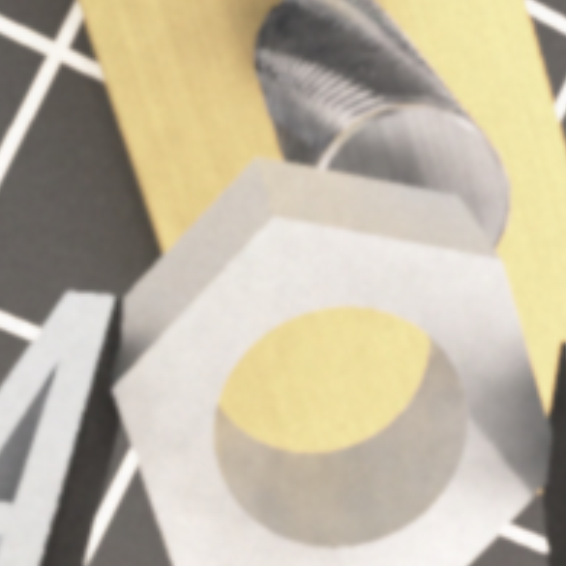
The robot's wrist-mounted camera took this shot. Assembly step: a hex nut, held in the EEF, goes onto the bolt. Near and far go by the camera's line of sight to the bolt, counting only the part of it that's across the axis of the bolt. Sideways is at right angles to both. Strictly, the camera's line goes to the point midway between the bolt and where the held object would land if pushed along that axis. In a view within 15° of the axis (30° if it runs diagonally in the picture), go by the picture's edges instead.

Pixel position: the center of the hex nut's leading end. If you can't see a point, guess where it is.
(316, 345)

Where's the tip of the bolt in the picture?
(411, 206)

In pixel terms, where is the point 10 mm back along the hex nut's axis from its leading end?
(330, 391)

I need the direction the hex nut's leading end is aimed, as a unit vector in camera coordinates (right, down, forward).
[-0.11, -0.17, 0.98]

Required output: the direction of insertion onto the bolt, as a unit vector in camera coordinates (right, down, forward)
[-0.11, -0.17, 0.98]

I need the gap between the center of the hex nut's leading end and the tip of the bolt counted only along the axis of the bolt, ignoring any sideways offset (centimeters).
0.84

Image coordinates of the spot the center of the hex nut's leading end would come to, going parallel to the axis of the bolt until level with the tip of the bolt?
(306, 310)

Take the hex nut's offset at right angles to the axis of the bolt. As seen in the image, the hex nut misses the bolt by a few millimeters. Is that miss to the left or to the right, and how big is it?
To the left, 12.9 mm

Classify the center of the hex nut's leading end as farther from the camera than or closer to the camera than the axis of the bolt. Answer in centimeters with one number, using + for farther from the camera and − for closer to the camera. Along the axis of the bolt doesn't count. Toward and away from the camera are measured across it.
0.54

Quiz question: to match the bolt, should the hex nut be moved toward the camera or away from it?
Toward it

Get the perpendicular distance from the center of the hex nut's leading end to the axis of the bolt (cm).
1.40
